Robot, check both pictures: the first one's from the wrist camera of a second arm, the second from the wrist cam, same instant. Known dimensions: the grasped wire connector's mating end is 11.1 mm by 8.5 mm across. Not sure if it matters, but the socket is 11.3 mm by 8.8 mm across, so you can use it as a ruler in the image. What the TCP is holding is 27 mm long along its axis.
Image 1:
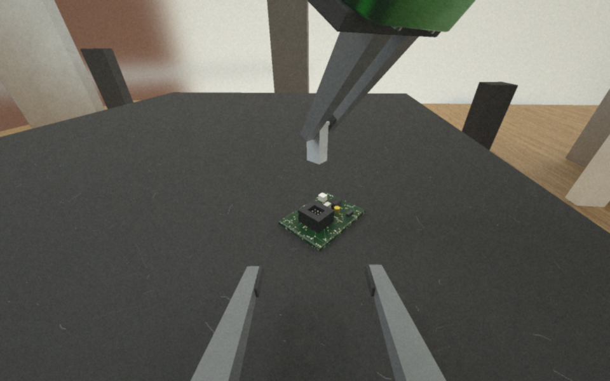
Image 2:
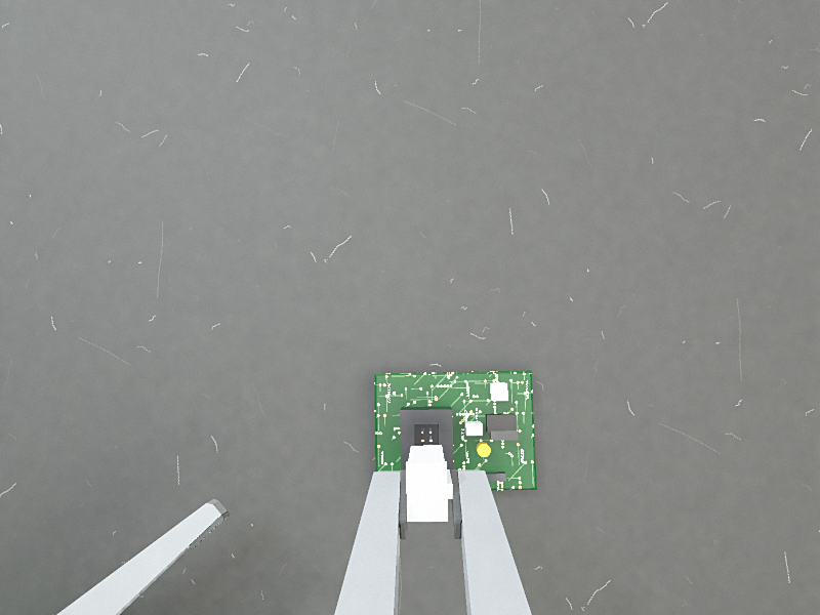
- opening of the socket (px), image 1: [316, 210]
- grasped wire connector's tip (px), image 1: [316, 160]
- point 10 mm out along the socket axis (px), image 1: [316, 199]
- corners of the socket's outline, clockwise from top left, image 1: [307, 209], [314, 204], [325, 210], [318, 215]
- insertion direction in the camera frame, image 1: [0.02, 0.85, 0.53]
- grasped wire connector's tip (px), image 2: [426, 465]
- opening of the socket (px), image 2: [426, 440]
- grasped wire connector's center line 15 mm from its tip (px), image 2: [426, 479]
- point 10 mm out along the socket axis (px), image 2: [426, 444]
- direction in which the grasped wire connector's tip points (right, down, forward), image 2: [0.03, 0.10, 0.99]
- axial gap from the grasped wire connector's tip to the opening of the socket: 42.9 mm
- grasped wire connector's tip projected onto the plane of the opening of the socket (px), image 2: [426, 440]
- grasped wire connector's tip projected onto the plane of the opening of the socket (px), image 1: [316, 210]

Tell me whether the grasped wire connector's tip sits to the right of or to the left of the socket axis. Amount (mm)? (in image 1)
0.0 mm
